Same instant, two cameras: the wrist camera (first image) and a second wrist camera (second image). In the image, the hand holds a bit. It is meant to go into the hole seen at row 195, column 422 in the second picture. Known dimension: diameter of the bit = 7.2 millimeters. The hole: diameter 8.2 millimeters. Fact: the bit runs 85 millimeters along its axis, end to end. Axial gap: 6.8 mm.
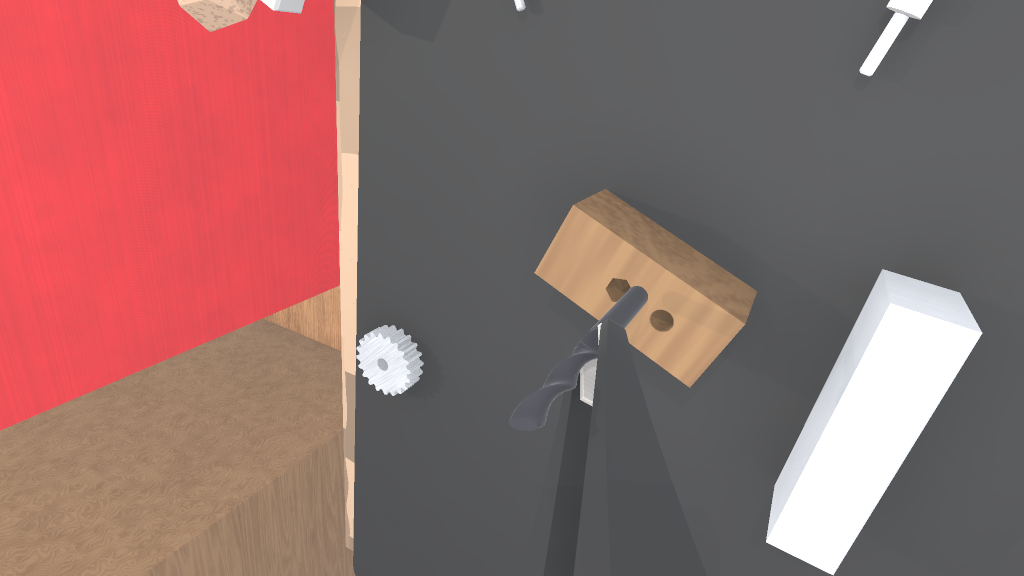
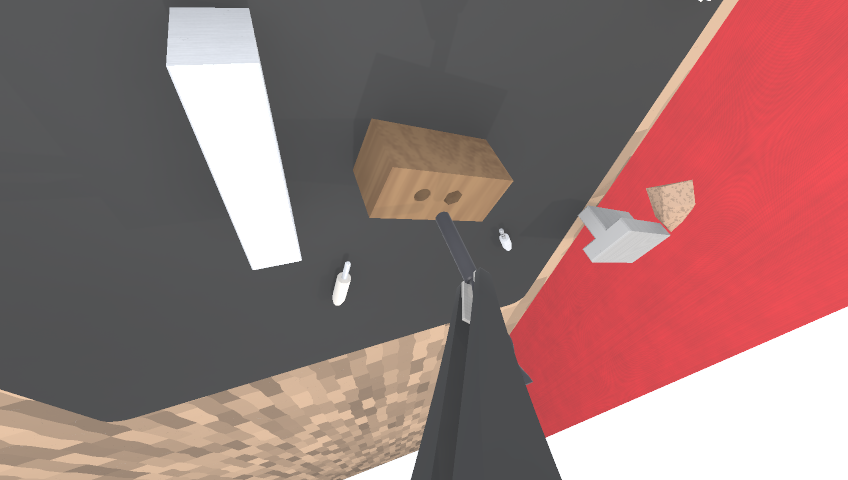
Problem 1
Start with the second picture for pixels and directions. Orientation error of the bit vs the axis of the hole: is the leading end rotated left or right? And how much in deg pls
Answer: 0°
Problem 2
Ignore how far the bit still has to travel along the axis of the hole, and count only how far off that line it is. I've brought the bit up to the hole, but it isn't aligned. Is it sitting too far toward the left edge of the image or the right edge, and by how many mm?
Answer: The right edge, 4.2 mm
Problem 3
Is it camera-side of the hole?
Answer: No.
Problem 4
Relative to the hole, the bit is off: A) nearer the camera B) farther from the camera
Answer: B
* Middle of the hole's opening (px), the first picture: (661, 321)
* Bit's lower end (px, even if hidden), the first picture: (638, 295)
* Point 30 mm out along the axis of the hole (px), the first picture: (636, 356)
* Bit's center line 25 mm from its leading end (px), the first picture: (614, 322)
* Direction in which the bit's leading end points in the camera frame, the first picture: [0.46, -0.31, 0.83]
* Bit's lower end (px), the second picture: (441, 215)
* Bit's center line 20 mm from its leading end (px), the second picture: (457, 247)
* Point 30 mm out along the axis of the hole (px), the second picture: (445, 245)
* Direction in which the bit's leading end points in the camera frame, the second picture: [-0.33, -0.79, 0.52]
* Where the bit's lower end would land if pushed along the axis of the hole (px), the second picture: (436, 205)
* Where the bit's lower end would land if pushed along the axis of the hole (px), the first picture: (643, 289)
